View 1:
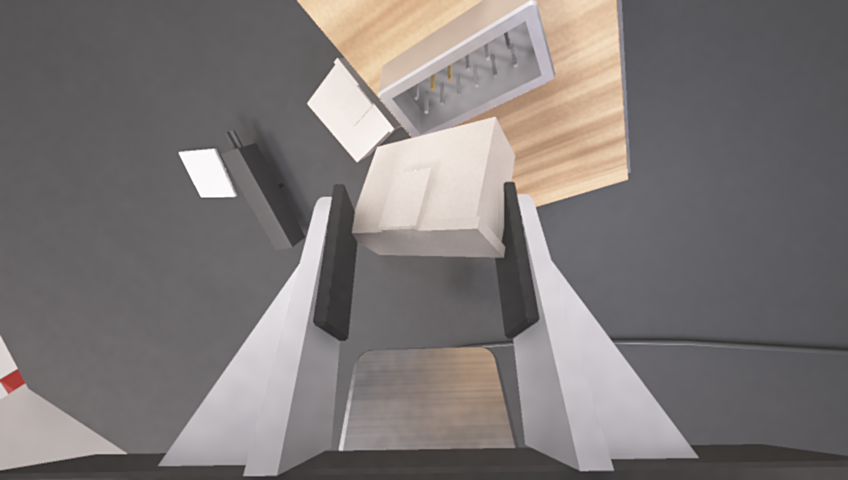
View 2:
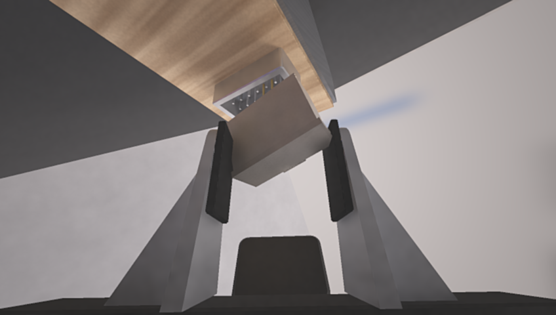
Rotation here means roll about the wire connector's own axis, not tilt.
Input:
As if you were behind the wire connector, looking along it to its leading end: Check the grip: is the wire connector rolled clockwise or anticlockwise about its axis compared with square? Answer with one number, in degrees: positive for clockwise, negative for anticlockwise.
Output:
-33
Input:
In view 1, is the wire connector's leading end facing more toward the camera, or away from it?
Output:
Away
